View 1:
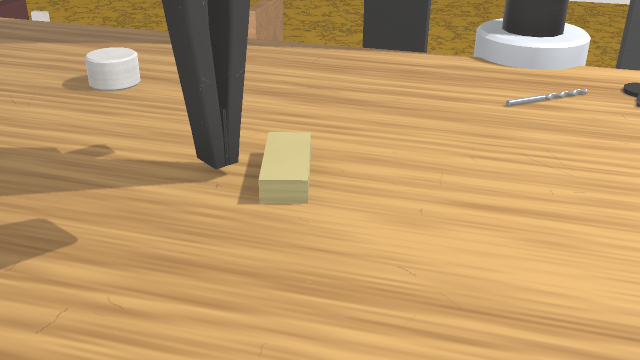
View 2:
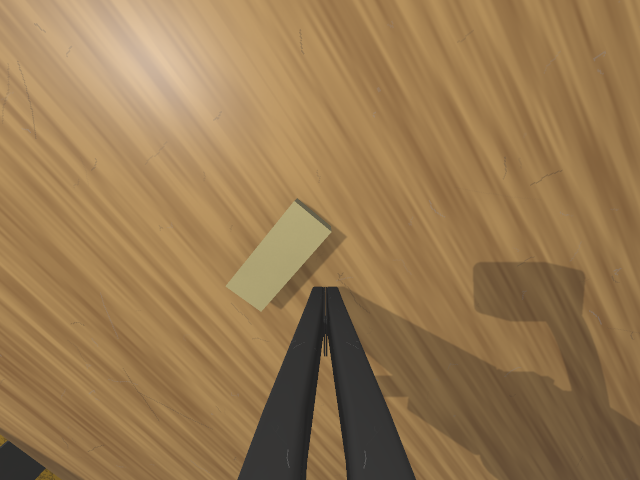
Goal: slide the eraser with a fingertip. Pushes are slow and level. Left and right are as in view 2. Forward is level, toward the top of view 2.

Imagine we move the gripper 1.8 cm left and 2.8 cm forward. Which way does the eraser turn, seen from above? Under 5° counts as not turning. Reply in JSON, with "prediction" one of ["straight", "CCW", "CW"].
{"prediction": "CCW"}

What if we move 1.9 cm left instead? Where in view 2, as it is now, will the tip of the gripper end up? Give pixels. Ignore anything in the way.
[290, 302]

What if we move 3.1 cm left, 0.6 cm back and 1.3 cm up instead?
[263, 326]

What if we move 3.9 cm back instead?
[324, 360]

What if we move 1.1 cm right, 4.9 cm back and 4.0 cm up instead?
[350, 445]
